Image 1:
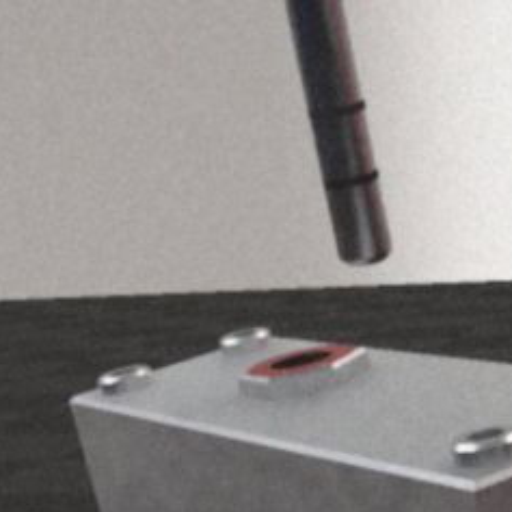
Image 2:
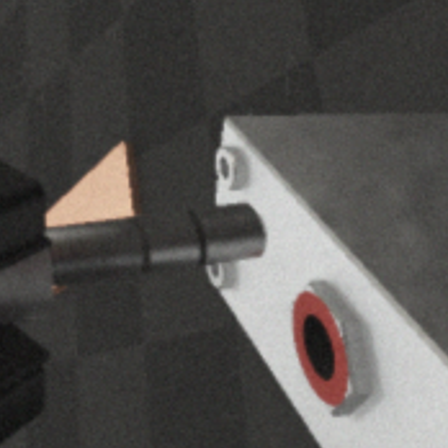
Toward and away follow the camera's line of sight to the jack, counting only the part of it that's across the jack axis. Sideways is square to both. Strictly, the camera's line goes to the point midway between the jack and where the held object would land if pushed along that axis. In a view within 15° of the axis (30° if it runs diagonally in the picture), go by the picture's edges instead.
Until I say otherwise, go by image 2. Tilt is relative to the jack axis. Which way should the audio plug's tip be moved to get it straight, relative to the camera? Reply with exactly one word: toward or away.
toward
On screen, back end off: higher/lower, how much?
Lower, 5°
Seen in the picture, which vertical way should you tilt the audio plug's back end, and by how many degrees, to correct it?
Up, 5°
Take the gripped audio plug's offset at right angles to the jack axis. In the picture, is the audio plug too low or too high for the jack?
It's too high in the picture.
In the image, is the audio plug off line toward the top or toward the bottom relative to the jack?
Toward the top
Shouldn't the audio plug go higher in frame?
No
